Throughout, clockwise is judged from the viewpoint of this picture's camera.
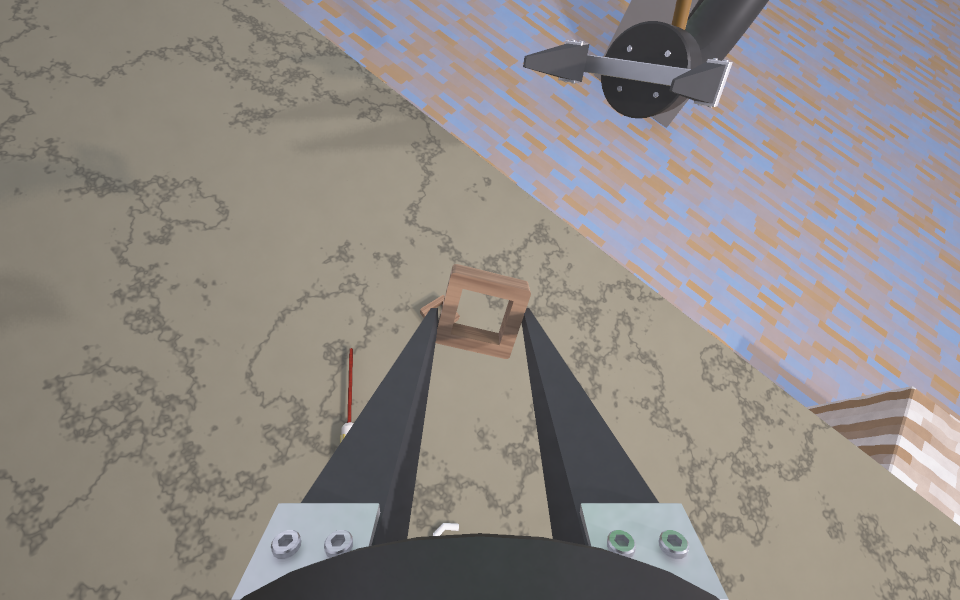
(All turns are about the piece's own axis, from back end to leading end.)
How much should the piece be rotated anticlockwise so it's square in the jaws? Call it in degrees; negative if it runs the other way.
15
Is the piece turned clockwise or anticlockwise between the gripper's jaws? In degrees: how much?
15 degrees clockwise
